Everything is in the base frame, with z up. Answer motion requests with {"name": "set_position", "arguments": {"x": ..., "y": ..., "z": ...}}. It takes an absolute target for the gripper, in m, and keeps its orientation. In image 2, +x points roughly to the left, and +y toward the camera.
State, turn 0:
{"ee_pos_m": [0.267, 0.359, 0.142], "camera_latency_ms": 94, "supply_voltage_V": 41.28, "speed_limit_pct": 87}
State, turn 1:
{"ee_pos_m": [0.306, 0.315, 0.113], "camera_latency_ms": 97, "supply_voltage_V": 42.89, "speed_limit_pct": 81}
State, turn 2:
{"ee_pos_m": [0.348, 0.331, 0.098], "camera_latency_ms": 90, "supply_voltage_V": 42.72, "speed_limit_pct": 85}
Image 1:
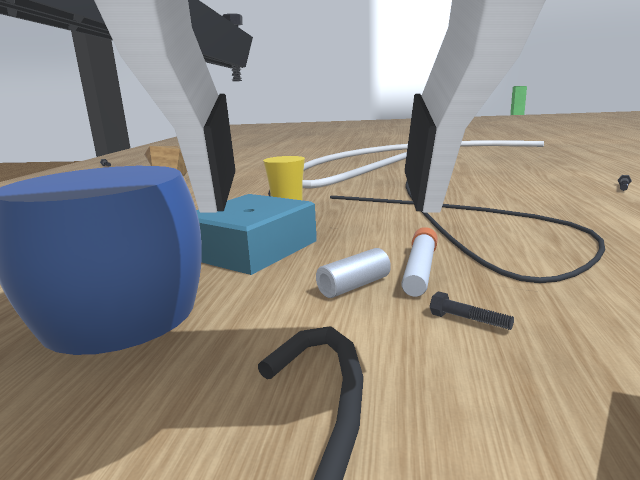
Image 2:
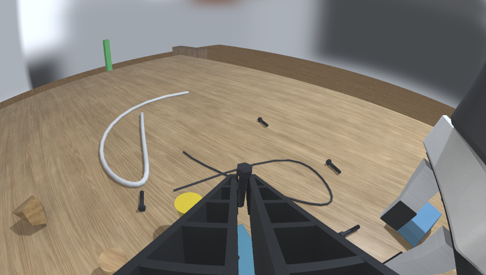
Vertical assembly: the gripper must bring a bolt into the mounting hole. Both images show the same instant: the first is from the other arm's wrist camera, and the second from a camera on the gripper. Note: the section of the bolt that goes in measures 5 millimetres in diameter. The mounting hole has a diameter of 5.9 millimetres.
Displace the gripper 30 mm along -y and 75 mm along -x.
{"name": "set_position", "arguments": {"x": 0.273, "y": 0.301, "z": 0.098}}
